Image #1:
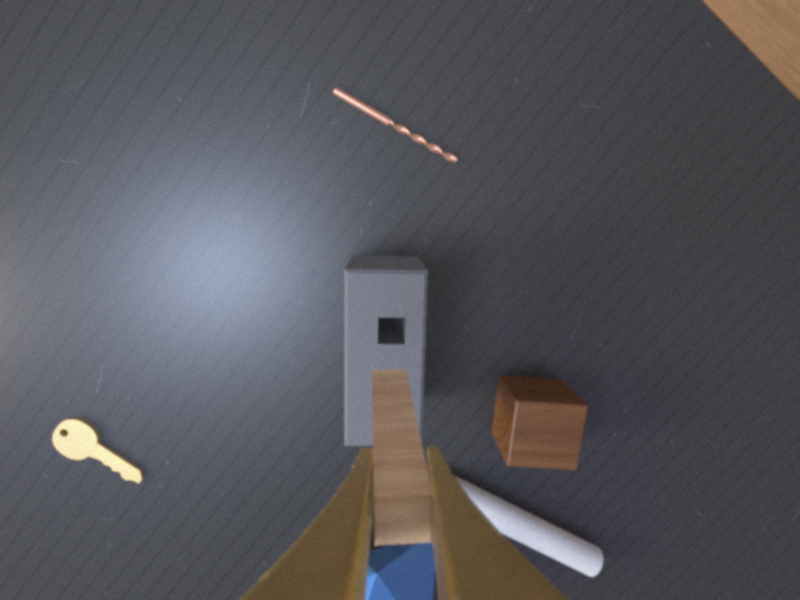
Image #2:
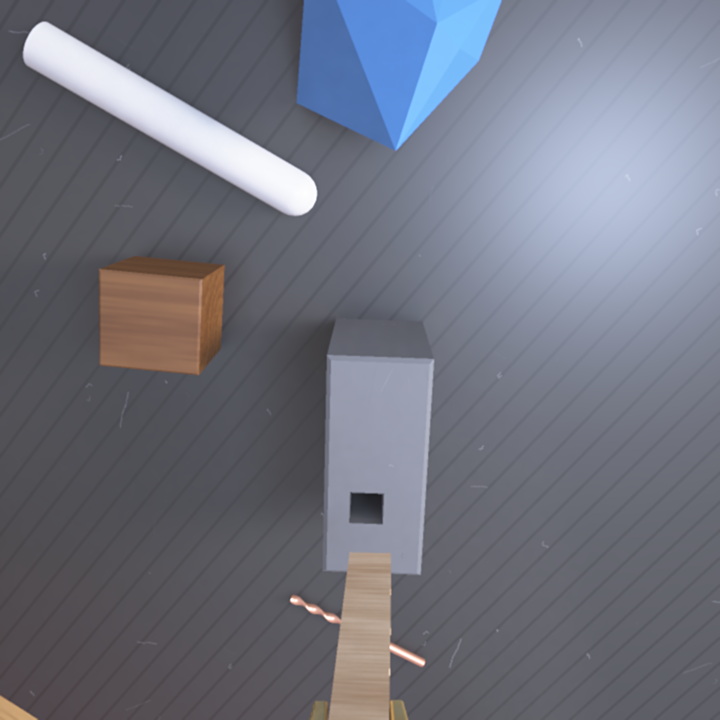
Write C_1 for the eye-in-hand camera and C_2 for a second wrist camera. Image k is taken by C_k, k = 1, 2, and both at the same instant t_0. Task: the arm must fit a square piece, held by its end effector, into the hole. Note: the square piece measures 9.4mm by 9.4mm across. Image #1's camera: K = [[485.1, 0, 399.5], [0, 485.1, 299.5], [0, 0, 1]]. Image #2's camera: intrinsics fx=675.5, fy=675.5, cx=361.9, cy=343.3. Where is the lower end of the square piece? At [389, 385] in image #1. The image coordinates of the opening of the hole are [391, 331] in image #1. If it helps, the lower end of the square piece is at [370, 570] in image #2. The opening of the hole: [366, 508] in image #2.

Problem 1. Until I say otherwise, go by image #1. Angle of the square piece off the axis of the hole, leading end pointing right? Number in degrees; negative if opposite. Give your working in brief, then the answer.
Leading end at [389, 385]
50 mm back along its center line: [400, 495]
If it were straight, that would be at [392, 489]
The difference has a component of 8.3 px right
At about 5.7 px/mm, that's 8.3 / 5.7 = 1.5 mm
Its rear end leans asin(1.5 / 50) = 2° that way, so its leading end points left
=> -2
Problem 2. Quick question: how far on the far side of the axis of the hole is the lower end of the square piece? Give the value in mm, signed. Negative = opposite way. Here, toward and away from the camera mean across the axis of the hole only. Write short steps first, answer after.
Image #1: leading end at [389, 385], hole at [391, 331]
Image #2: leading end at [370, 570], hole at [366, 508]
Let g be the gap along the axis, d the offset away from image #1's camera, and s the offset to the right in image #1
s ≈ -1.5 mm
In image #1 it looks 14.9 mm out along the axis: 0.26 g + 0.97 d + 0.02 s = 14.9
In image #2 it looks 13.7 mm out along the axis: 0.48 g - 0.88 d + 0.04 s = 13.7
Solving: g = 38.1 mm, d = 5.2 mm
=> +5.2
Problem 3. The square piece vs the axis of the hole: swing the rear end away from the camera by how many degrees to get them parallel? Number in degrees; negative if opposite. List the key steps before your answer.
Leading end at [389, 385]
50 mm back along its center line: [400, 495]
If it were straight, that would be at [392, 489]
The difference has a component of 6.2 px away from the camera
At about 5.15 px/mm, that's 6.2 / 5.15 = 1.2 mm
Its rear end leans asin(1.2 / 50) = 1° that way, so its leading end points towards the camera
=> -1
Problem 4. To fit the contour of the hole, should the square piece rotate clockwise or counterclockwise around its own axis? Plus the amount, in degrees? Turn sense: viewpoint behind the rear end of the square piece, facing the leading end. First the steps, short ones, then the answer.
Across its leading end, its midline runs from [372, 385] to [406, 384]
Matched to the hole, that would run from [372, 385] to [405, 385]
So it's rolled about 2° counterclockwise
=> Clockwise, 2 degrees
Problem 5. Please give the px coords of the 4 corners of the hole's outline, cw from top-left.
[377, 317], [405, 317], [405, 344], [377, 344]
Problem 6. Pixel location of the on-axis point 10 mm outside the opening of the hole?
[392, 338]
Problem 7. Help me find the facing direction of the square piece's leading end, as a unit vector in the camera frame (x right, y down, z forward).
[-0.06, -0.22, 0.97]
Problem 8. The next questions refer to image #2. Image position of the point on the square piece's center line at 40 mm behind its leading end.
[361, 702]
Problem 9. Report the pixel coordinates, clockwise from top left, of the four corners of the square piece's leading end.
[349, 551], [391, 552], [390, 589], [349, 588]
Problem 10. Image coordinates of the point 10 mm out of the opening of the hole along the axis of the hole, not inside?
[366, 526]
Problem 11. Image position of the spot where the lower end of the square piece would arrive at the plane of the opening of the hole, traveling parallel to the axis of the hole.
[371, 491]
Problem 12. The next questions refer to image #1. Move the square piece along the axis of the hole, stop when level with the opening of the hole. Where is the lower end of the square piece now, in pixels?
[387, 345]
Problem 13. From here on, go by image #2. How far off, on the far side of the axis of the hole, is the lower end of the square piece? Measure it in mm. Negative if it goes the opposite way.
-5.2
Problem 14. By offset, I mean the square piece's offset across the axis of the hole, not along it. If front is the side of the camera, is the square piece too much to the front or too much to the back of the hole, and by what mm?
Too much to the front, 5.2 mm.
